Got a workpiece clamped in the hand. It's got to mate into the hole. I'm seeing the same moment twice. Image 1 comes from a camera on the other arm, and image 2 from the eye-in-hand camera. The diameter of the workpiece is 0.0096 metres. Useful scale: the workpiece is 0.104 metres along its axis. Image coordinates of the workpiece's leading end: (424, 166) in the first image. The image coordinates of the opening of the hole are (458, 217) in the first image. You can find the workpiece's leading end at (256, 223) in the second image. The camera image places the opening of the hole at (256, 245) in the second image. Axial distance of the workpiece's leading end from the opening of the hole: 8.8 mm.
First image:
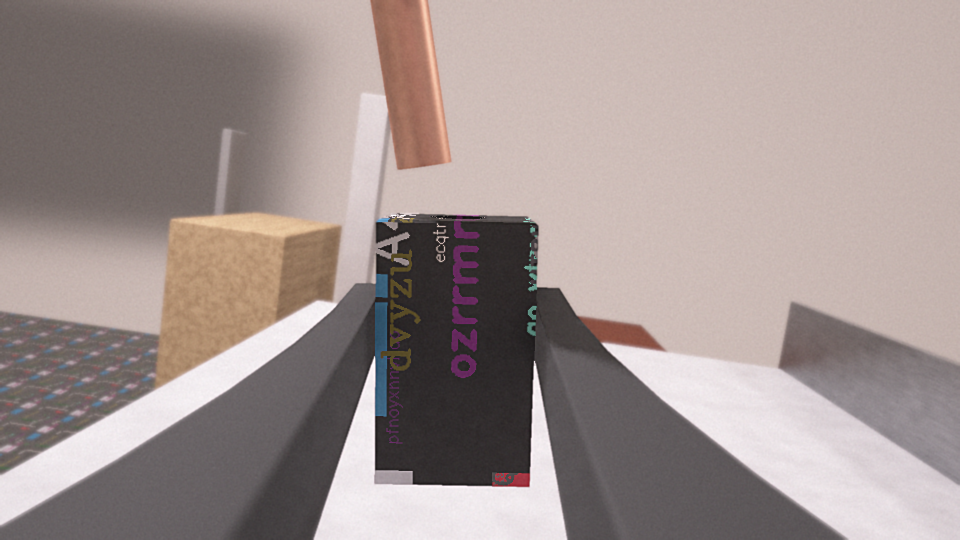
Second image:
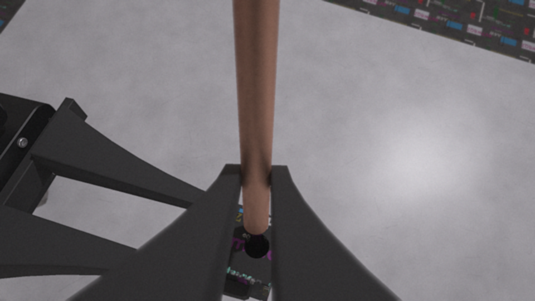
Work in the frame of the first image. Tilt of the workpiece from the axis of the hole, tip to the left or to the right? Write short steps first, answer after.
Tip at (424, 166)
20 mm back along its center line: (406, 46)
If it were straight, that would be at (426, 46)
The difference has a component of 19.8 px to the left
At about 5.96 px/mm, that's 19.8 / 5.96 = 3.3 mm
Its rear end leans asin(3.3 / 20) = 9° that way, so its tip points to the right
=> Right
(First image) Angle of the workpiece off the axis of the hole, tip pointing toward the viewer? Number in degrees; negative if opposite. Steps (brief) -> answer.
If it were straight, the workpiece would be seen about 91° from end-on
It's seen about 88° from end-on
Its rear end leans 91 - 88 = 3° toward the viewer, so its tip points away from the viewer
=> -3
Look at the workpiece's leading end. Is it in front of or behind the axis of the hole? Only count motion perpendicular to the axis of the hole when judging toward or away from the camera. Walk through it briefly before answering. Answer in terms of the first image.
The first image: tip at (424, 166), hole at (458, 217)
The second image: tip at (256, 223), hole at (256, 245)
Let g be the gap along the axis, d the offset away from the first image's camera, and s the offset to the right in the first image
s ≈ -6.1 mm
In the first image it looks 8.7 mm out along the axis: 1.0 g + 0.06 d = 8.7
In the second image it looks -0.3 mm across the axis (right is positive): 0.96 d - 0.27 s = -0.3
Solving: g = 8.8 mm, d = -2.0 mm
=> In front
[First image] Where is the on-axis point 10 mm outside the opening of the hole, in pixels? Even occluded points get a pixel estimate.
(459, 160)
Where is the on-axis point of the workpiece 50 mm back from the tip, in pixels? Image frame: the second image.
(256, 140)
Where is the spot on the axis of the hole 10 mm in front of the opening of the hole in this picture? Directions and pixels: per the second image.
(256, 238)
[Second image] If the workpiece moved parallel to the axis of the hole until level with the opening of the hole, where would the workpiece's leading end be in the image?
(256, 230)
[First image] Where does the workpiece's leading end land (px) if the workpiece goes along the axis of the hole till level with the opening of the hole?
(423, 217)
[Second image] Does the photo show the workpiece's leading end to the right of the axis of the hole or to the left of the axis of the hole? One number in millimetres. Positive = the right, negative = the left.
-0.3
